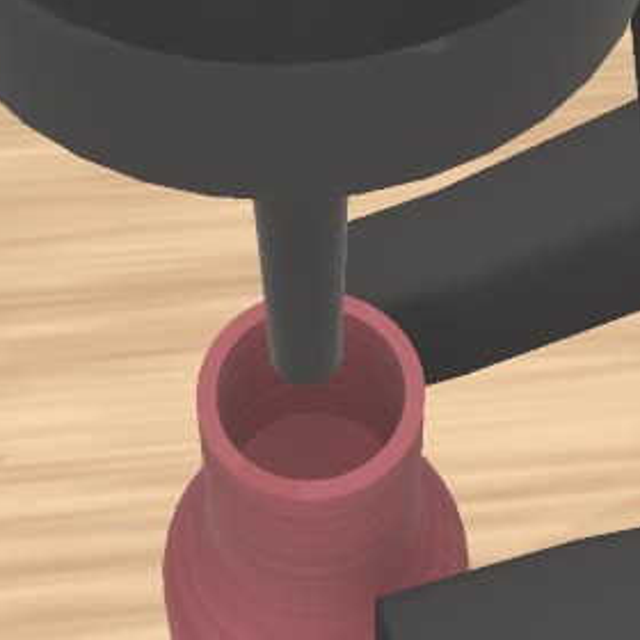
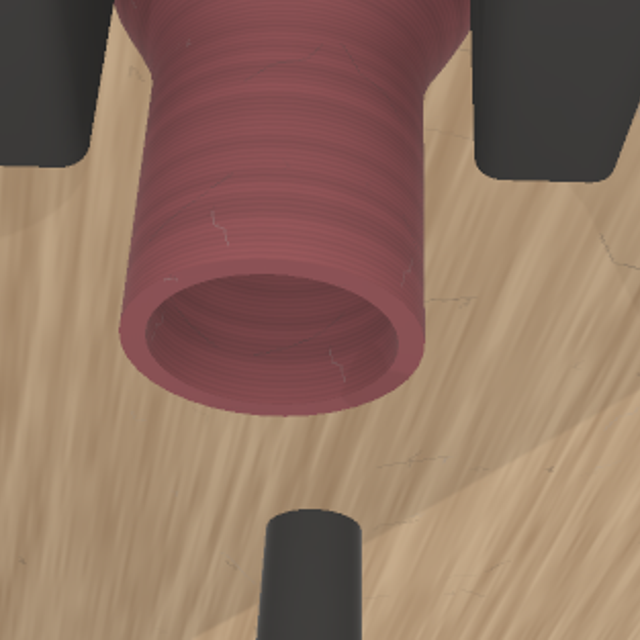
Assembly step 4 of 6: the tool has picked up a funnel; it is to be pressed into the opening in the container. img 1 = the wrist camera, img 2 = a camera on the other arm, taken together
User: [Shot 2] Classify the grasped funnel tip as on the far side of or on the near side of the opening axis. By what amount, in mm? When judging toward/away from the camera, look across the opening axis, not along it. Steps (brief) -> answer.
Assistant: Shot 2: tip at [313, 530], opening at [271, 342]
Shot 1: tip at [306, 354], opening at [310, 390]
Let g be the gap along the axis, d the offset away from shot 2's camera, and s the offset to the right in shot 2
s ≈ 3.1 mm
In shot 2 it looks 10.4 mm out along the axis: 0.87 g + 0.5 d - 0.01 s = 10.4
In shot 1 it looks -0.3 mm across the axis (right is positive): -0.98 d + 0.2 s = -0.3
Solving: g = 11.5 mm, d = 0.9 mm
Final answer: 0.9 mm to the far side
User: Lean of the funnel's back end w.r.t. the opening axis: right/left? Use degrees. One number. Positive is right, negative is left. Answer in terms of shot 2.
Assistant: 0
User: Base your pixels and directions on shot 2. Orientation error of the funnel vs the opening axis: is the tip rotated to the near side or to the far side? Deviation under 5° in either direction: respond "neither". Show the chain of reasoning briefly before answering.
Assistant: If it were straight, the funnel would be seen about 66° from end-on
It's seen about 66° from end-on
Its back end leans 66 - 66 = 0°
Final answer: neither
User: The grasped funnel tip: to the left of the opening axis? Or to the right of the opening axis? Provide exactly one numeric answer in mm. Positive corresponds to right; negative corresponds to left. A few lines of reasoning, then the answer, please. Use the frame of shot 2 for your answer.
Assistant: Tip at [313, 530], opening at [271, 342]
Gap along the axis ≈ 11.5 mm
Pushed straight in, it lands at [321, 352]
Its miss has a component of 49.7 px right
Scale that way ≈ 15.95 px/mm
Offset = 49.7 / 15.95 = 3.1 mm
Final answer: 3.1
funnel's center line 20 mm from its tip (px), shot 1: [300, 206]
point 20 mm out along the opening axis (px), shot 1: [306, 257]
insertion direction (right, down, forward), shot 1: [0.00, 0.72, 0.70]
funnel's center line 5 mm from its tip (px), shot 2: [310, 617]
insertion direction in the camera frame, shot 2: [0.03, -0.71, 0.70]
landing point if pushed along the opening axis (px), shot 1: [308, 426]
